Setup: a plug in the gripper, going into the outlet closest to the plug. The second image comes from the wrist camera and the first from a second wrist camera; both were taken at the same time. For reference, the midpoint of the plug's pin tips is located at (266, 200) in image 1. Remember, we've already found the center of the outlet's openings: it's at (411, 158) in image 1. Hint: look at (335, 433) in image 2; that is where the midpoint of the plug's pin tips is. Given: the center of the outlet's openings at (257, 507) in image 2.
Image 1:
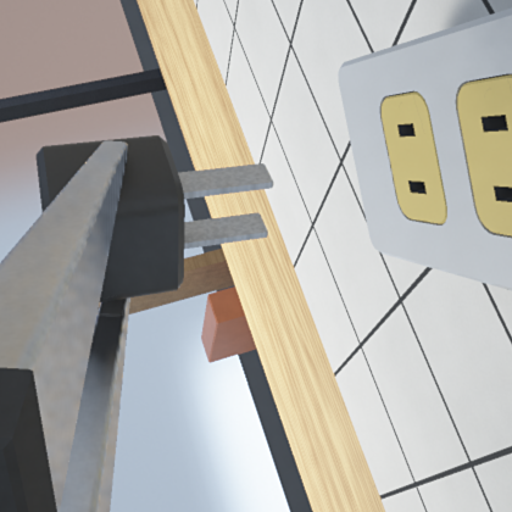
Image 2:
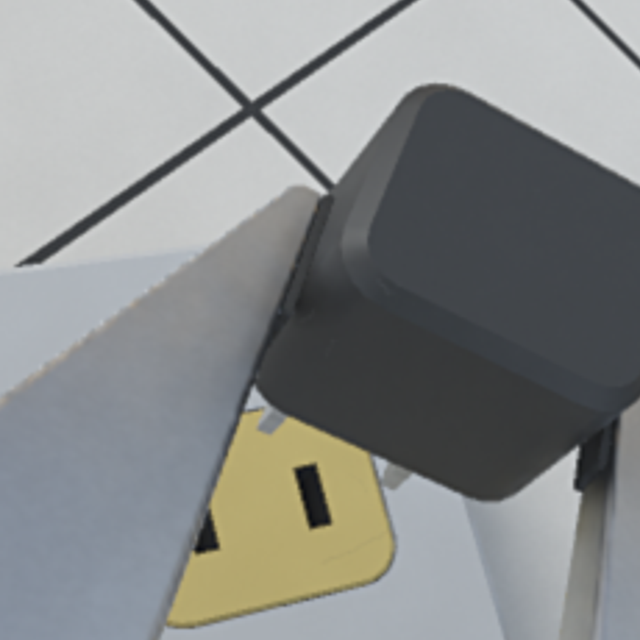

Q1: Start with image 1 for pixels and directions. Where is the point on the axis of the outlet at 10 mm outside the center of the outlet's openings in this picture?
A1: (370, 169)
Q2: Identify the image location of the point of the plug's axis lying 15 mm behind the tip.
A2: (193, 209)
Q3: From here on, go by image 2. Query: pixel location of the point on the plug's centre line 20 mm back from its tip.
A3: (417, 352)
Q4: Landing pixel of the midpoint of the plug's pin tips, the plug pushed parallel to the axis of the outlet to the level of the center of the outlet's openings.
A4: (259, 540)
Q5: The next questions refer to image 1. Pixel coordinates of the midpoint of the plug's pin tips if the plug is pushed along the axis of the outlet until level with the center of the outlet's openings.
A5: (420, 162)
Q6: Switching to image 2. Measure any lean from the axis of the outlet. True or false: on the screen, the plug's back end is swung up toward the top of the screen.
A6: True
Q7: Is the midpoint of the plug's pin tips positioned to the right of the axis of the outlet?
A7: Yes
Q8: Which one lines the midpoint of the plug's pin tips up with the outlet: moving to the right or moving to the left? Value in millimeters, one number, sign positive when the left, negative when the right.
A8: 0.8
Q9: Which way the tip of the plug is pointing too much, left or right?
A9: It points too much to the left.
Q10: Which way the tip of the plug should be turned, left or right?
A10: It should be turned to the right.
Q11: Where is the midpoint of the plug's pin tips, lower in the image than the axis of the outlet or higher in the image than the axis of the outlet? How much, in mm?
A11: Lower, 3.7 mm
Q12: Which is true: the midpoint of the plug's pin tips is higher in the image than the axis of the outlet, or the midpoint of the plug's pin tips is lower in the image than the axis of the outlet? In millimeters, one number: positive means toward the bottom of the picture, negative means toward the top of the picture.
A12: 3.7
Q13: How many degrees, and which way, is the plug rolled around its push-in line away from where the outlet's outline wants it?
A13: 35° clockwise.
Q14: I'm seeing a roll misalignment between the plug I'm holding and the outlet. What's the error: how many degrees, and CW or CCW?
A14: 35° CW
